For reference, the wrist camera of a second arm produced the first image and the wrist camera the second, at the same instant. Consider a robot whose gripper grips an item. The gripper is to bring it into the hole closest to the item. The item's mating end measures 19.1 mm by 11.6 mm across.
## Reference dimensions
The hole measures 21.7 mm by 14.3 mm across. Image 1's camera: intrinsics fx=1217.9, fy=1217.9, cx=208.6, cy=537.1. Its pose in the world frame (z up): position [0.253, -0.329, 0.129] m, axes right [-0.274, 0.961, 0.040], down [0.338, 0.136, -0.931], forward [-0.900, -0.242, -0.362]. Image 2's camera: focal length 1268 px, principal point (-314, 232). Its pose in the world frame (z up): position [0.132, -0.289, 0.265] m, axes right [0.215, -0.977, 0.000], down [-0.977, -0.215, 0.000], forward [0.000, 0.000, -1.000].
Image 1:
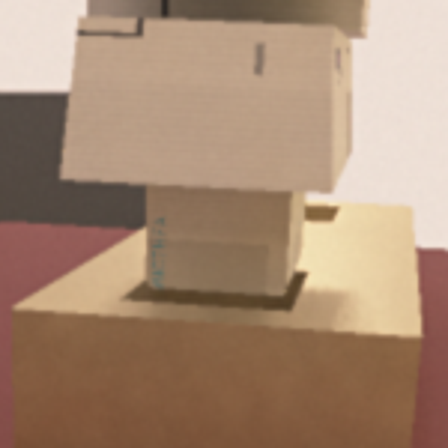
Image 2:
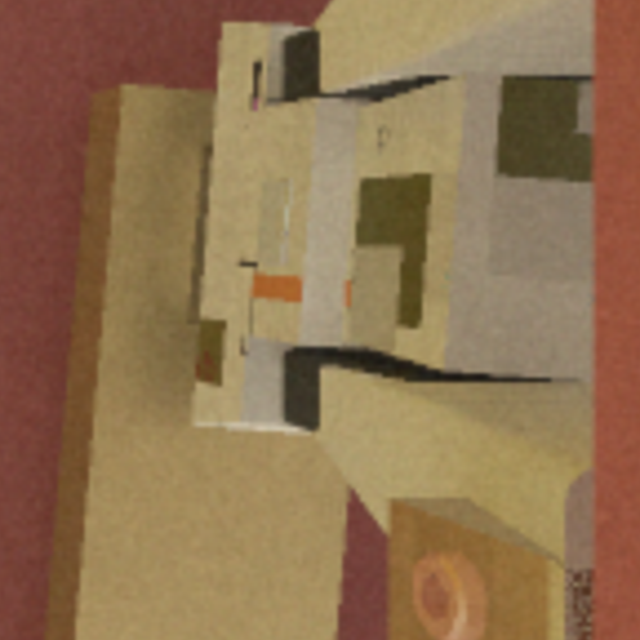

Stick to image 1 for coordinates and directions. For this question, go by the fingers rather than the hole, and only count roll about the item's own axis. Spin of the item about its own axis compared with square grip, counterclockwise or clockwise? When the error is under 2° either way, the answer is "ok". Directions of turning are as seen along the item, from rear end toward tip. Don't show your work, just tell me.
clockwise
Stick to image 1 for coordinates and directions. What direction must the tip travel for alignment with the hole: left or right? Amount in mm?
0.5 mm left
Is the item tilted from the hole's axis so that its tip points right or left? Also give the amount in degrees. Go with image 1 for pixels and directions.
0°
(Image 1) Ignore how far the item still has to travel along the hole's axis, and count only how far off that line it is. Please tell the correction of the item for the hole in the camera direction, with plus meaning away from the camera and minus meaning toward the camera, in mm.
+1.0 mm
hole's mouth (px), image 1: (222, 284)
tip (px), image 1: (229, 274)
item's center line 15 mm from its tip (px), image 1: (237, 94)
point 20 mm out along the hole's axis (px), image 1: (233, 44)
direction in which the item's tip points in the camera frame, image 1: [-0.04, 0.93, 0.36]
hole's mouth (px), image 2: (253, 237)
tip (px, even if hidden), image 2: (252, 229)
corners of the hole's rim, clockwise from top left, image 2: (202, 144), (319, 154), (303, 331), (187, 321)
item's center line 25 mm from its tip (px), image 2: (362, 229)
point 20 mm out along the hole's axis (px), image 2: (337, 238)
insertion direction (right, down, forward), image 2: [0.00, 0.00, 1.00]
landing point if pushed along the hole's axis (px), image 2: (248, 229)
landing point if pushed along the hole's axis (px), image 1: (228, 286)
